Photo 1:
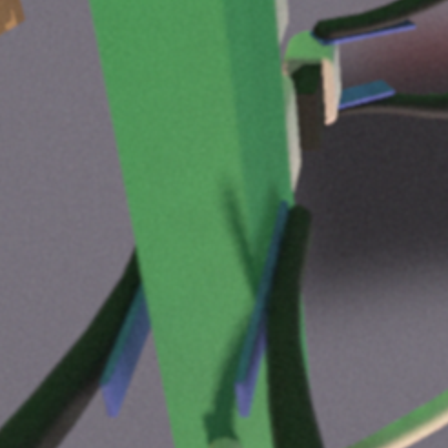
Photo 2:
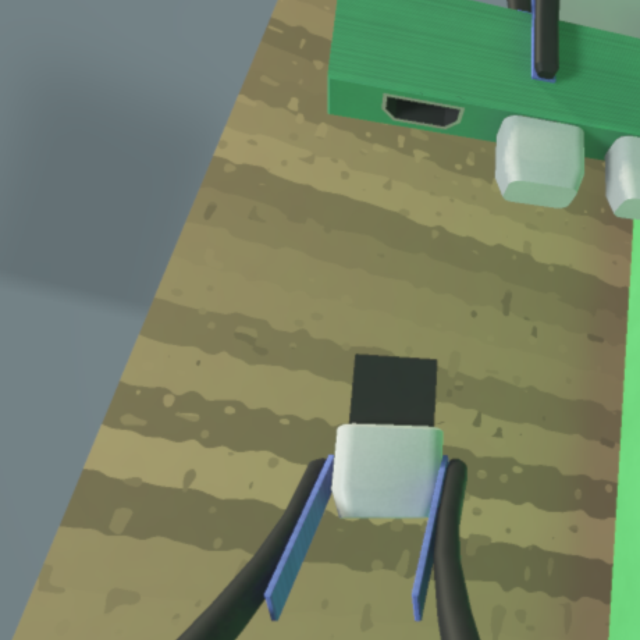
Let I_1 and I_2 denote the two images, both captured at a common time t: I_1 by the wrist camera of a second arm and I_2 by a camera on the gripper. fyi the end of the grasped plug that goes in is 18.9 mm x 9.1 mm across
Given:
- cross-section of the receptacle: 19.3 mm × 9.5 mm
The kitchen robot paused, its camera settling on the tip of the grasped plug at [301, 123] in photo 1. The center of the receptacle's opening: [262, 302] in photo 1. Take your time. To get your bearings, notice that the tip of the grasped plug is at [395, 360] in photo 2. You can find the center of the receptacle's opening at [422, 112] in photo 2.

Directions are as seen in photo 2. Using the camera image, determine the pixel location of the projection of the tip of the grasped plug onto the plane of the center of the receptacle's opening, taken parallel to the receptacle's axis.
[414, 115]
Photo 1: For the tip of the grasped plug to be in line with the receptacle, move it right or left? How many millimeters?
1.2 mm right
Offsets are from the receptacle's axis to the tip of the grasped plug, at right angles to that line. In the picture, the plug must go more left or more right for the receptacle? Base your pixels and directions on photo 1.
More right
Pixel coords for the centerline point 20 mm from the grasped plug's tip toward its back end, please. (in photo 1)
[310, 85]
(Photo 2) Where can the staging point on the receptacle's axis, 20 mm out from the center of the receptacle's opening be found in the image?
[417, 178]
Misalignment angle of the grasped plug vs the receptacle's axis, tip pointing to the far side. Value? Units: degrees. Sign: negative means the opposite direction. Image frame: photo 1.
0
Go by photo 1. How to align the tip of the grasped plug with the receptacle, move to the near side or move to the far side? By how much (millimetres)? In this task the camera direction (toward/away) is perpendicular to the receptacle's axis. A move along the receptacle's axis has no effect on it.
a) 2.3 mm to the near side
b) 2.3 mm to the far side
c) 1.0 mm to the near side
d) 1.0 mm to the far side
a
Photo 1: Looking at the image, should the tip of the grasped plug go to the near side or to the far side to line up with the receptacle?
Near side
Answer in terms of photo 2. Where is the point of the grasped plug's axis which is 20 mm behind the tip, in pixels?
[389, 445]
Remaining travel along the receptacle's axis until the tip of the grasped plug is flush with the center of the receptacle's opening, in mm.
68.8 mm
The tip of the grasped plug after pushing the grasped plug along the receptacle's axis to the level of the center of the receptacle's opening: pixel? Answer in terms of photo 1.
[254, 309]
